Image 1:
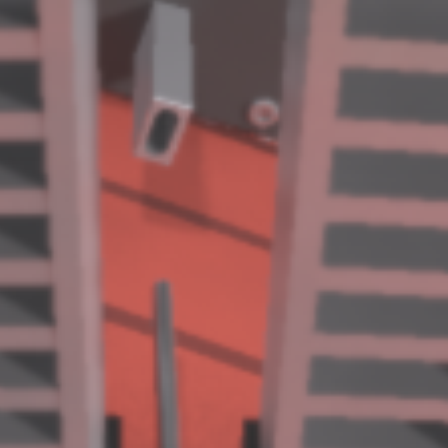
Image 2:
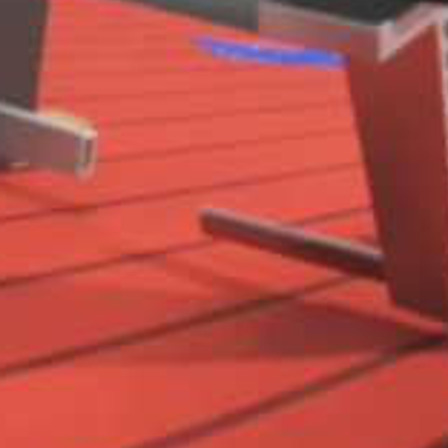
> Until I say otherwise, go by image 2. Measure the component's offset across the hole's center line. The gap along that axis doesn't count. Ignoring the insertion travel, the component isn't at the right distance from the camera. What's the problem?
It's too far from the camera.

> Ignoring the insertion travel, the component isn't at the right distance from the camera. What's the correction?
Bring it closer to the camera.

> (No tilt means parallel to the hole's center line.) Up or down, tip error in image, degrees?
Down 1.5°

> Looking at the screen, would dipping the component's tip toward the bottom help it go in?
No

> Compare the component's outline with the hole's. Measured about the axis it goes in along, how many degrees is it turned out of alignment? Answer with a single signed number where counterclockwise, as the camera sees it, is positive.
+17.6 degrees

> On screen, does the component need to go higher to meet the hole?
Yes

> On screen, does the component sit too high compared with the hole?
No

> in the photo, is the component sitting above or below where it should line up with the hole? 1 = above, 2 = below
2
